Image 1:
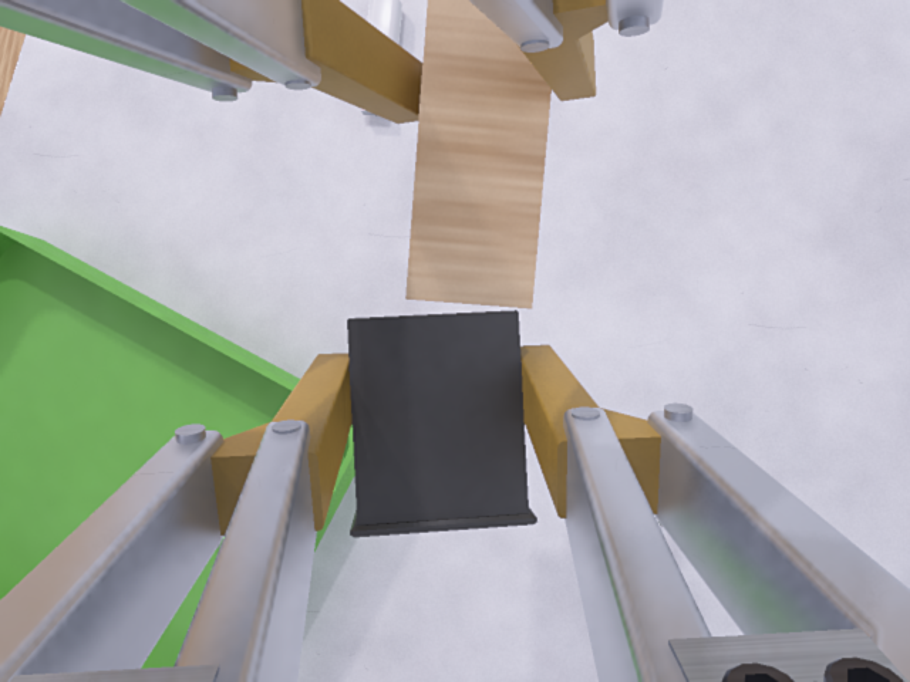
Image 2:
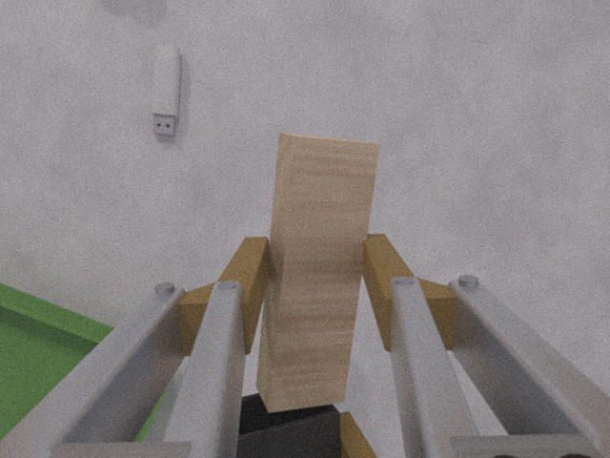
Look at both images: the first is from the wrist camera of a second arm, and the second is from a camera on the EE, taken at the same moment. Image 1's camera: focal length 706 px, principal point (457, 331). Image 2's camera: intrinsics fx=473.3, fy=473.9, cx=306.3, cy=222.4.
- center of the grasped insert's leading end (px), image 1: (466, 302)
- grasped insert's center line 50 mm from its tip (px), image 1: (484, 83)
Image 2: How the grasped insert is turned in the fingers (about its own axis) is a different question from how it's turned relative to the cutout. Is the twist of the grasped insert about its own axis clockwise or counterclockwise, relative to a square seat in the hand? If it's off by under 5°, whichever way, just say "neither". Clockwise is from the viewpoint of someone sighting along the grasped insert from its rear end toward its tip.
counterclockwise
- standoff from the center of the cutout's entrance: 2.7 mm
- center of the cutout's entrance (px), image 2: (278, 406)
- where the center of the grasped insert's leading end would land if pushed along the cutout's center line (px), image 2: (299, 400)
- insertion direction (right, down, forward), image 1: [0.05, 1.00, 0.00]
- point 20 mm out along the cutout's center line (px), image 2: (274, 353)
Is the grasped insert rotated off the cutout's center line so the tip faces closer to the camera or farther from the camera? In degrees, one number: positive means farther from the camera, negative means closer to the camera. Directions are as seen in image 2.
3
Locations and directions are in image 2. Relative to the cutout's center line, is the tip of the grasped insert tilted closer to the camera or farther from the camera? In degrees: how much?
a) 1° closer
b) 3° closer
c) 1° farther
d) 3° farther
d
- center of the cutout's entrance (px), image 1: (431, 315)
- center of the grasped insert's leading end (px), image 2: (299, 394)
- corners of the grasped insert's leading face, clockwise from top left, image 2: (255, 386), (325, 377), (344, 402), (268, 412)
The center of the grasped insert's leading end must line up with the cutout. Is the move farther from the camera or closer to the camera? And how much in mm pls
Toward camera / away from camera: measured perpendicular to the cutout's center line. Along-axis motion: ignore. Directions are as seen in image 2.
closer, 2.5 mm
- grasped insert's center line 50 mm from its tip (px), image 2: (314, 262)
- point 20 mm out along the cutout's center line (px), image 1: (426, 229)
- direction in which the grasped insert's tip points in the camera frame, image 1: [-0.08, 0.99, 0.08]
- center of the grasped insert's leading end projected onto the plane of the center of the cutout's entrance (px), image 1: (466, 314)
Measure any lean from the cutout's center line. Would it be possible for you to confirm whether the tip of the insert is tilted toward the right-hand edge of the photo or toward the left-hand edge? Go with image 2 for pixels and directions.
It is tilted toward the left-hand edge.
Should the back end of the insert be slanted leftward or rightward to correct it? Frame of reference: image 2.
It should be slanted leftward.
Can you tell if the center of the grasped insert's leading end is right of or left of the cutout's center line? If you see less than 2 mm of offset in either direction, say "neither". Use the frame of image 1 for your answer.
right
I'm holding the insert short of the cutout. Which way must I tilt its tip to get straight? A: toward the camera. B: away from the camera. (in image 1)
A
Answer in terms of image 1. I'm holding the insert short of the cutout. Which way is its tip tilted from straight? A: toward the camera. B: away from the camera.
B
